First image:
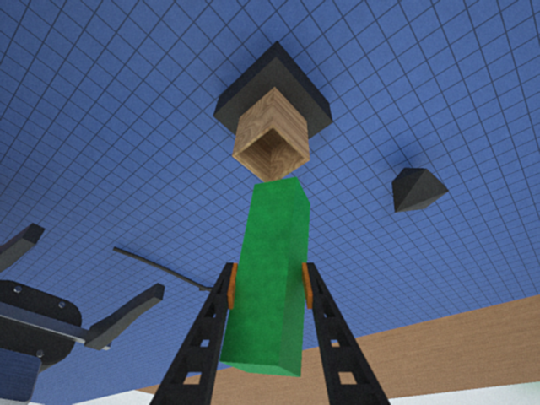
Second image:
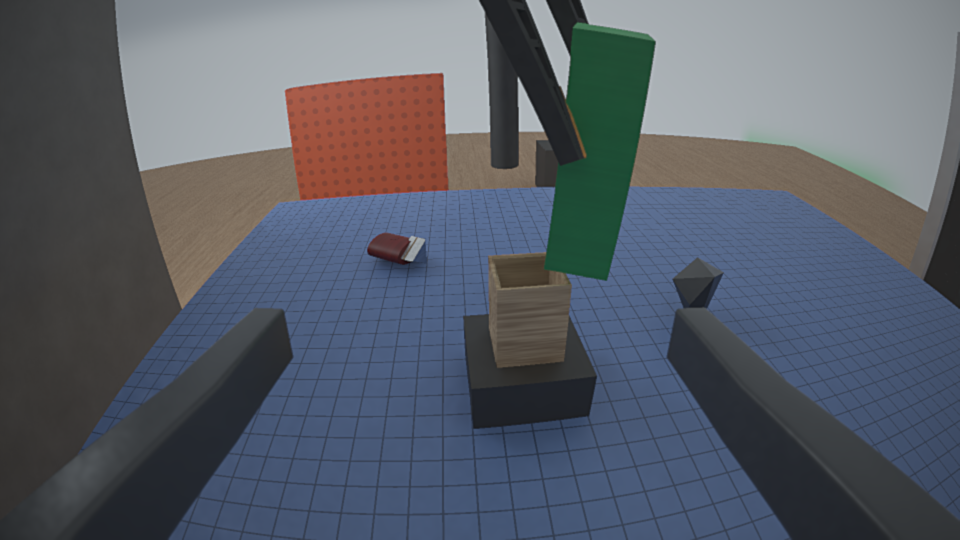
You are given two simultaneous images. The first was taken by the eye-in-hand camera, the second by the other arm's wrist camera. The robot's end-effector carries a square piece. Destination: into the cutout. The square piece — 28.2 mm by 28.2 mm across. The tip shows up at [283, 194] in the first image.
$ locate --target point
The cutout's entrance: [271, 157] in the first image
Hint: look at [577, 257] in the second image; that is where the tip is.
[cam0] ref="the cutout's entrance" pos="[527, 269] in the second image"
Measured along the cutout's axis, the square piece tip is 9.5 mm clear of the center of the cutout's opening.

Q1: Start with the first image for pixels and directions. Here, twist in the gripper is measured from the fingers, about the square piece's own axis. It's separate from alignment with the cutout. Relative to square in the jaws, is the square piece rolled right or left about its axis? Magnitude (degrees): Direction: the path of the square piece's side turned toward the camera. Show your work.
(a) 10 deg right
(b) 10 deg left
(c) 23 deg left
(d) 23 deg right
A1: Across its tip, its midline runs from [263, 197] to [303, 190]
Square in the fingers, that would run from [261, 192] to [304, 196]
So it's rolled about 23° left
Final answer: c
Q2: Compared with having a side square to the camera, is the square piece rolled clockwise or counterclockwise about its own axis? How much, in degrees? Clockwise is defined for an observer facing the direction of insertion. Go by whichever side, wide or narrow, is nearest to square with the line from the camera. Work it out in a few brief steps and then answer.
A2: Across its tip, its midline runs from [263, 197] to [303, 190]
Square to the camera, that would run from [261, 191] to [304, 196]
So it's rolled about 26° counterclockwise
Final answer: Counterclockwise, 26 deg
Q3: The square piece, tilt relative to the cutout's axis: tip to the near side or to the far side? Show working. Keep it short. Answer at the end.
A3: Tip at [283, 194]
50 mm back along its center line: [274, 265]
If it were straight, that would be at [282, 260]
The difference has a component of 6.8 px to the far side
At about 1.0 px/mm, that's 6.8 / 1.0 = 6.8 mm
Its tail end leans asin(6.8 / 50) = 8° that way, so its tip points to the near side
Final answer: Near side
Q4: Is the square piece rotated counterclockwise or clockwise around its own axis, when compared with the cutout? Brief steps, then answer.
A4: Across its tip, its midline runs from [263, 197] to [303, 190]
Matched to the cutout, that would run from [267, 201] to [300, 186]
So it's rolled about 20° clockwise
Final answer: Clockwise
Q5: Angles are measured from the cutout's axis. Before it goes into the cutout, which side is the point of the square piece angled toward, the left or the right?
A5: It's angled toward the right.
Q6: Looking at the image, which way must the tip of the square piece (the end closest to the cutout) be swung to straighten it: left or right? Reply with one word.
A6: left
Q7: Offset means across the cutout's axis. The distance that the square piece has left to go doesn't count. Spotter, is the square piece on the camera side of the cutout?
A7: No
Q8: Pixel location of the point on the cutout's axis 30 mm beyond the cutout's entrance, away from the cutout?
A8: [269, 191]
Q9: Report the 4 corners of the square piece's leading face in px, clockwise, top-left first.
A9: [254, 184], [296, 176], [310, 203], [271, 209]
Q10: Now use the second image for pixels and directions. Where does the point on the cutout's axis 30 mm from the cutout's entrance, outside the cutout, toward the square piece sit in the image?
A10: [529, 210]
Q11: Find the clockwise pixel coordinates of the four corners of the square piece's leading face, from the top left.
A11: [551, 236], [608, 246], [607, 281], [543, 269]
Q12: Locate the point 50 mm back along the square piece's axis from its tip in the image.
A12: [596, 156]
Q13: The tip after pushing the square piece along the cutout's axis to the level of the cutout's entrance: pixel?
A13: [576, 275]
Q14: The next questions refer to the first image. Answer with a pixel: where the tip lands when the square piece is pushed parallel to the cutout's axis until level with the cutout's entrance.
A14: [283, 184]
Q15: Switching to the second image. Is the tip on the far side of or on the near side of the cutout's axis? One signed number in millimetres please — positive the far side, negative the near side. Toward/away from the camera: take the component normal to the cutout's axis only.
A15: -2.8
